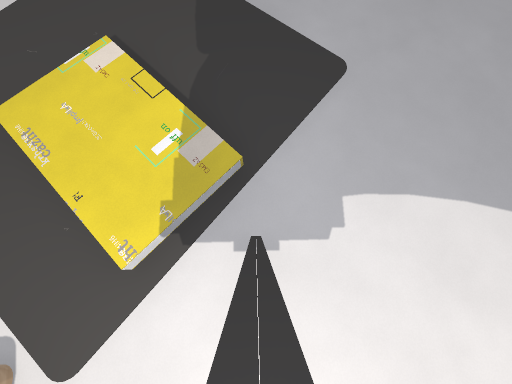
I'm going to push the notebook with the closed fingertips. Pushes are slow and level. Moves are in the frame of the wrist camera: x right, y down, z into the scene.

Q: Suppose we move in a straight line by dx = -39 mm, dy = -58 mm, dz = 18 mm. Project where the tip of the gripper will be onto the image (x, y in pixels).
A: (192, 142)

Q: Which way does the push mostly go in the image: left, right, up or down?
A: up

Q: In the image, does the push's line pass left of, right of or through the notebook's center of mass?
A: Right of it

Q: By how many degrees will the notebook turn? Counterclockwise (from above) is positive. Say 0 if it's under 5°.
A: 14

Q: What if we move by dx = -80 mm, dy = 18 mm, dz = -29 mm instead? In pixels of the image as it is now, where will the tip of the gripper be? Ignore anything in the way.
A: (58, 307)

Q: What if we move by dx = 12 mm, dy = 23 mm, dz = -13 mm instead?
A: (280, 300)
